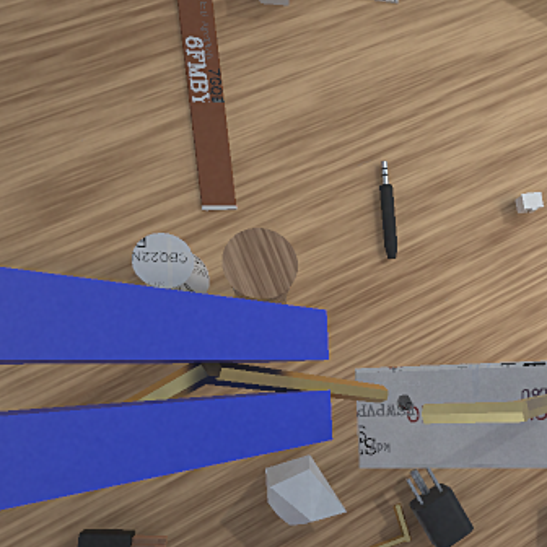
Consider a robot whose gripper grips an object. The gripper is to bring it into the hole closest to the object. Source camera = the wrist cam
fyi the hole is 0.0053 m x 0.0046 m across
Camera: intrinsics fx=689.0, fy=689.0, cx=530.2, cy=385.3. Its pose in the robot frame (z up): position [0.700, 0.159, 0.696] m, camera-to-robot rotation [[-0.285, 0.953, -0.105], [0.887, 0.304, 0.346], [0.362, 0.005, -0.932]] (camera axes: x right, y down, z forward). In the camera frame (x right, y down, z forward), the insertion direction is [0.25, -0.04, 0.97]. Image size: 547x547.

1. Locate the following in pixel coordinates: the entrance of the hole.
(404, 402)
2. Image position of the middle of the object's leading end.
(382, 394)
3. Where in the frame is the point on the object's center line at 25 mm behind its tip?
(317, 385)
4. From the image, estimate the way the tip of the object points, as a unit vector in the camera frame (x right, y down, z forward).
[0.39, 0.09, 0.92]
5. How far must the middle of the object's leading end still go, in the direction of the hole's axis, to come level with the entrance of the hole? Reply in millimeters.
24.4 mm
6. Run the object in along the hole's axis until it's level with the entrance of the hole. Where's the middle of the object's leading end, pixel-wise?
(419, 390)
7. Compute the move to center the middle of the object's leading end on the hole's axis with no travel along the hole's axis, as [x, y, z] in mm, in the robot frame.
[4.8, -2.7, -3.1]
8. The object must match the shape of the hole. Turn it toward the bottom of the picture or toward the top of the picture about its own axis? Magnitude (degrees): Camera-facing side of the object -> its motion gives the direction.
21 deg down
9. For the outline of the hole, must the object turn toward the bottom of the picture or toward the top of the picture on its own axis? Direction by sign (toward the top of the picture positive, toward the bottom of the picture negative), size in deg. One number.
-21
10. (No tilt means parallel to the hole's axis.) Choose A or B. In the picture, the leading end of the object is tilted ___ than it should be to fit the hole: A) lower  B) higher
A
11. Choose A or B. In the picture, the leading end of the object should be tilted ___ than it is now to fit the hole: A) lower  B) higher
B
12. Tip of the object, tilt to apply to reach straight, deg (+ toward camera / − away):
-8°
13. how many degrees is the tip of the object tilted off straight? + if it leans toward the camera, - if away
+8°
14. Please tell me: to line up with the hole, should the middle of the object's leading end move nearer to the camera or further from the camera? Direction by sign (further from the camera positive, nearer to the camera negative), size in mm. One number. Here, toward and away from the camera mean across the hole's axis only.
5.5
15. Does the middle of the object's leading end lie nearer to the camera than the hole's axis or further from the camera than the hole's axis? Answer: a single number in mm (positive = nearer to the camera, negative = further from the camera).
5.5
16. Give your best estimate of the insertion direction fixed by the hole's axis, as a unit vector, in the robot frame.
[-0.21, 0.55, -0.81]
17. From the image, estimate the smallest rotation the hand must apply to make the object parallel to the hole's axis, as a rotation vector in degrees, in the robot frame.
[-10, 3, 4]
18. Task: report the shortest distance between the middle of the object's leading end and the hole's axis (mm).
6.3
